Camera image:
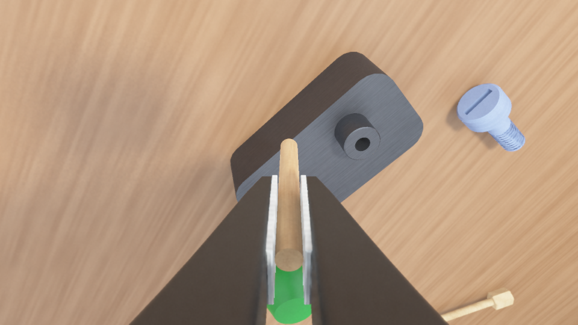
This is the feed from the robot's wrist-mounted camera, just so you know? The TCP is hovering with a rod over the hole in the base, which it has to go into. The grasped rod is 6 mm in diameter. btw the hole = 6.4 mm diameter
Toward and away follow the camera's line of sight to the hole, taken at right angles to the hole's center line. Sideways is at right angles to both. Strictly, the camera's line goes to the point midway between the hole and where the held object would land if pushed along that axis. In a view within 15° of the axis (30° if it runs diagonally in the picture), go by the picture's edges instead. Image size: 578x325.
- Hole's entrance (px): (362,144)
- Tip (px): (289,146)
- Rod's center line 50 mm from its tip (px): (289,228)
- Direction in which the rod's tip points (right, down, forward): [0.00, -0.42, 0.91]
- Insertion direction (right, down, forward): [-0.22, -0.55, 0.80]
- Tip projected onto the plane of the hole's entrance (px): (284,136)
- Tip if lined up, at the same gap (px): (370,154)

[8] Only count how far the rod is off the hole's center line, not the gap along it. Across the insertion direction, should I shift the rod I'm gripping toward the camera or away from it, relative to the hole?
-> I should shift it away from the camera.

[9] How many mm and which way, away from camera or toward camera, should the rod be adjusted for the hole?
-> 22.0 mm away from the camera.

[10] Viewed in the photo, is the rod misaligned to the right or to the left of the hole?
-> Left

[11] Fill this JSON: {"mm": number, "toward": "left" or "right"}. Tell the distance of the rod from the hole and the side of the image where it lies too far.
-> {"mm": 23.9, "toward": "left"}

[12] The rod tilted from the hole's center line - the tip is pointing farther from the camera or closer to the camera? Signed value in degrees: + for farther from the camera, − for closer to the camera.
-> 15

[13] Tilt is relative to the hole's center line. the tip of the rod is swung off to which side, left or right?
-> right
